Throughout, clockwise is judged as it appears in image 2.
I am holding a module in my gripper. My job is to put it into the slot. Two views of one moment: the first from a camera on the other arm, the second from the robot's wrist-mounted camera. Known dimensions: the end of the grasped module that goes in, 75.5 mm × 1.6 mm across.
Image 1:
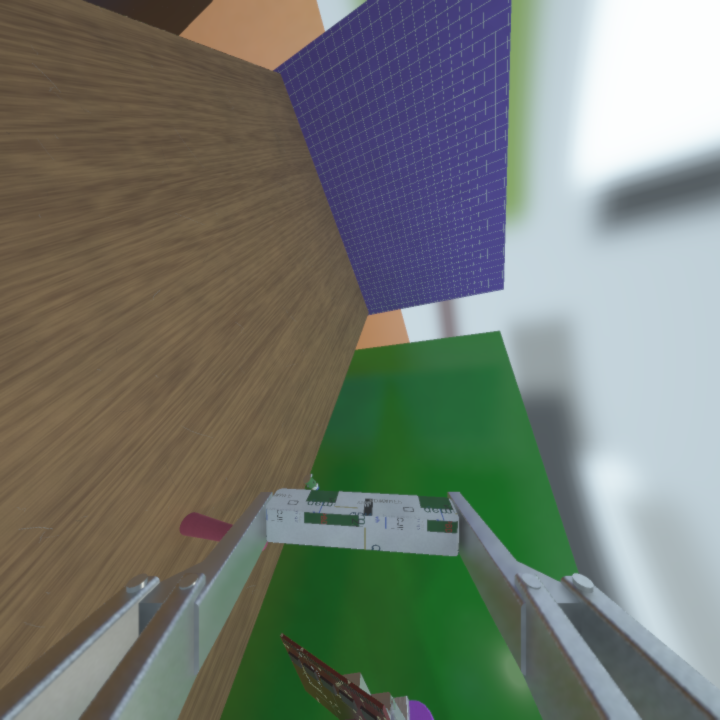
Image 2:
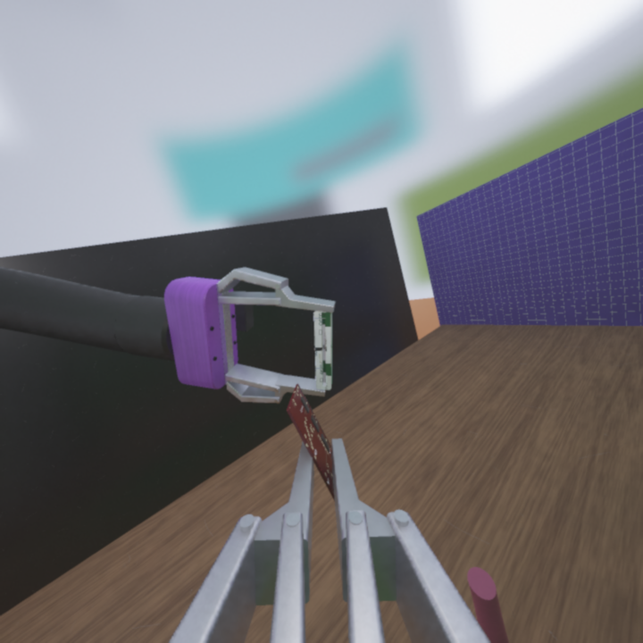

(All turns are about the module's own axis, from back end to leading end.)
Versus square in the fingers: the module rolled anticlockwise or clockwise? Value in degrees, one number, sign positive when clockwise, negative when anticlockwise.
-26
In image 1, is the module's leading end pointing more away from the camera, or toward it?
toward
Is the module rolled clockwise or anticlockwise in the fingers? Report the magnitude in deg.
anticlockwise, 26°
